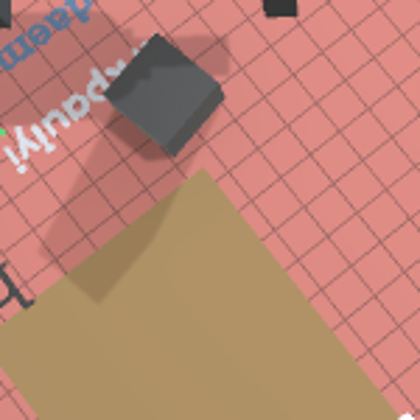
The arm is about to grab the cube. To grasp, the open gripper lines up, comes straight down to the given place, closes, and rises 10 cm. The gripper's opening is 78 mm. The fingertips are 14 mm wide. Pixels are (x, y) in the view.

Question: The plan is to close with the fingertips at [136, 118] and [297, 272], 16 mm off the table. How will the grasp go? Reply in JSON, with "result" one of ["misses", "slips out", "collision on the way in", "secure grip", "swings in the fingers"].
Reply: {"result": "collision on the way in"}
